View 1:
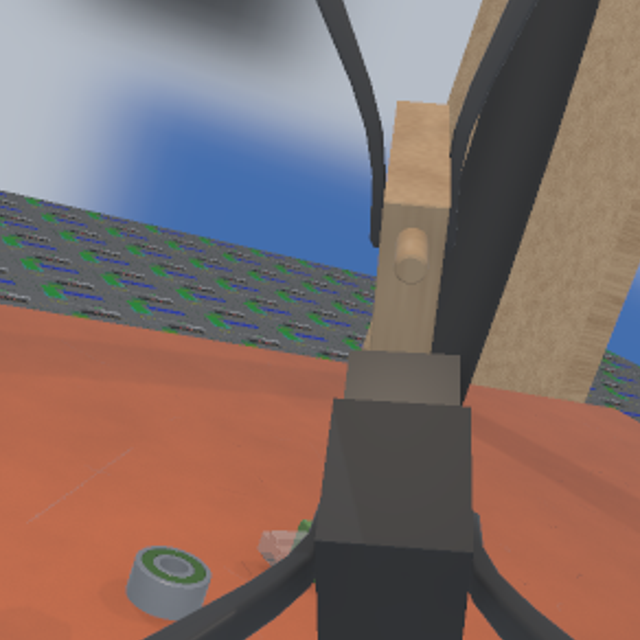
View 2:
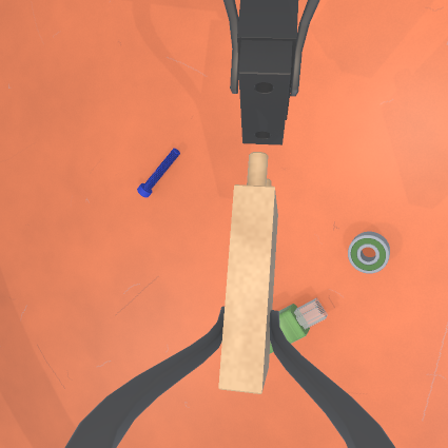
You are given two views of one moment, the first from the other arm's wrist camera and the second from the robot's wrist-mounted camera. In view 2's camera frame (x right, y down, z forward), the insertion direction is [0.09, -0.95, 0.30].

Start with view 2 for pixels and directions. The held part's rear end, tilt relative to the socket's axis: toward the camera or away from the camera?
Away
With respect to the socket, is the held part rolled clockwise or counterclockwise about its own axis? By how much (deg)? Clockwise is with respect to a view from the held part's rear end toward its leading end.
Counterclockwise, 3 degrees
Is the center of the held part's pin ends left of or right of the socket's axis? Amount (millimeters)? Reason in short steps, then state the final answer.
Leading end at (261, 168), socket at (263, 113)
Gap along the axis ≈ 26.5 mm
Pushed straight in, it lands at (265, 107)
Its miss has a component of 1.6 px right
Scale that way ≈ 2.46 px/mm
Offset = 1.6 / 2.46 = 0.7 mm
Answer: Right, 0.7 mm
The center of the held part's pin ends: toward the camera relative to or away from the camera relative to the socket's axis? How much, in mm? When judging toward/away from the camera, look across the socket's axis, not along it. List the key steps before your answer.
View 2: leading end at (261, 168), socket at (263, 113)
View 1: leading end at (401, 352), socket at (398, 465)
Let g be the gap along the axis, d the offset away from view 2's camera, and s the offset to the right in view 2
s ≈ 0.7 mm
In view 2 it looks 20.5 mm out along the axis: 0.87 g + 0.5 d = 20.5
In view 1 it looks 22.8 mm out along the axis: 0.74 g - 0.68 d - 0.01 s = 22.8
Solving: g = 26.4 mm, d = -4.9 mm
Answer: Toward, 4.9 mm
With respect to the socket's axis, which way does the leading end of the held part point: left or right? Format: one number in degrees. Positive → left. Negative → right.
0
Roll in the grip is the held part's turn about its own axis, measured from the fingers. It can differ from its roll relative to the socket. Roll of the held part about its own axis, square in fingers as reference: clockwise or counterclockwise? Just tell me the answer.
Counterclockwise
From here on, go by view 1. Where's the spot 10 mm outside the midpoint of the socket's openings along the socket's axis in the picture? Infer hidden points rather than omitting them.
(400, 427)
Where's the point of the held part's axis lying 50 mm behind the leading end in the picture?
(409, 245)
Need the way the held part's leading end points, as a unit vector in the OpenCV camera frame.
[-0.12, 0.49, -0.86]
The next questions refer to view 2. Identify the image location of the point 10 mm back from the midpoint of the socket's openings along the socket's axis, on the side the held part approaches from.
(261, 135)
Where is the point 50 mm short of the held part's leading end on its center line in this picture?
(252, 298)
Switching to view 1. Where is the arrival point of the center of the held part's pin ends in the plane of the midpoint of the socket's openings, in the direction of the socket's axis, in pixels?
(395, 446)
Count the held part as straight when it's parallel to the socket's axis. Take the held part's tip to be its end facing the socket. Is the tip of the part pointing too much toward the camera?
Yes
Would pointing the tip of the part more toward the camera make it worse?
Yes
